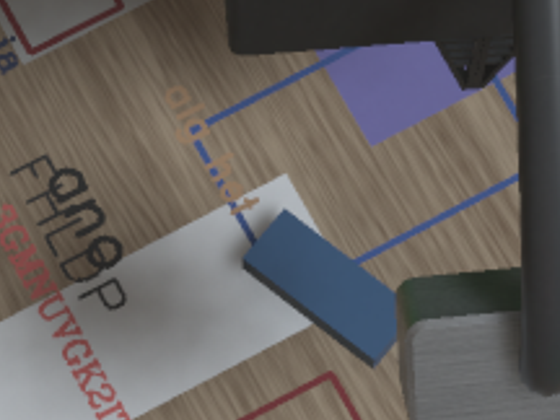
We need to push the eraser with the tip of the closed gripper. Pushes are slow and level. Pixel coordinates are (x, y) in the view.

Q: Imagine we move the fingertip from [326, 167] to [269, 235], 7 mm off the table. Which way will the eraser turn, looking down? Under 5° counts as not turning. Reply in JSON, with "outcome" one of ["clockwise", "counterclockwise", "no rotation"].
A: {"outcome": "counterclockwise"}
